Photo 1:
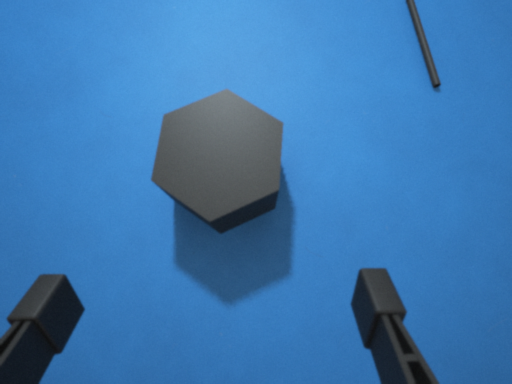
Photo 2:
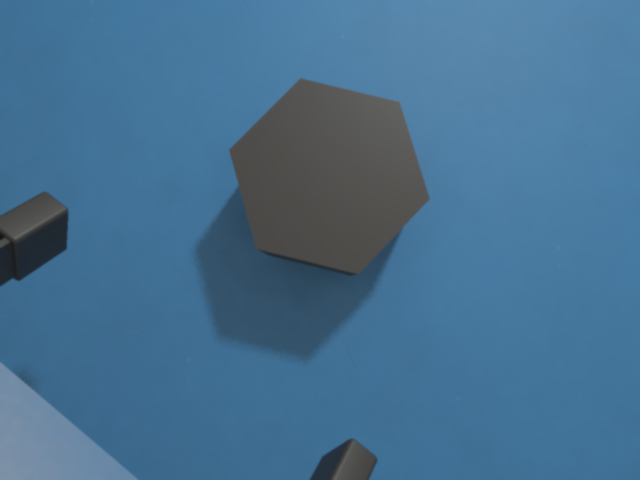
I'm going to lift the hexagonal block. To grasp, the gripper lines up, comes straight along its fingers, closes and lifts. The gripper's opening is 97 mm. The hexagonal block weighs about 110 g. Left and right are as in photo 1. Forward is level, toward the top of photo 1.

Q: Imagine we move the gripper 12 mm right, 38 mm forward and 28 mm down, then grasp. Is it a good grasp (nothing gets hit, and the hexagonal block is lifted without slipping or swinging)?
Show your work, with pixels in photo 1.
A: Open fingertips: (150, 204) and (354, 200)
Their height above the table: 34 mm
Way in: clear.
The fingers overlap it by 10 mm from their tips.
They meet a corner or a slope.
That's too steep for friction to hold.
Answer: No.

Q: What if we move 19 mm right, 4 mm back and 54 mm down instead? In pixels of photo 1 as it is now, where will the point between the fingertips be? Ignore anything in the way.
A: (266, 295)

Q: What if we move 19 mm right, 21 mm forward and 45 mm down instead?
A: (265, 243)

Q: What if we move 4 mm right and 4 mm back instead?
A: (225, 302)

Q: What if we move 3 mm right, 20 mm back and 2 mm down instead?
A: (220, 351)

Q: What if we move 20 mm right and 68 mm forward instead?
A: (270, 116)

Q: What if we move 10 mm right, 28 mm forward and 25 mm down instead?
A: (247, 223)

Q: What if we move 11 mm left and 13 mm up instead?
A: (174, 291)
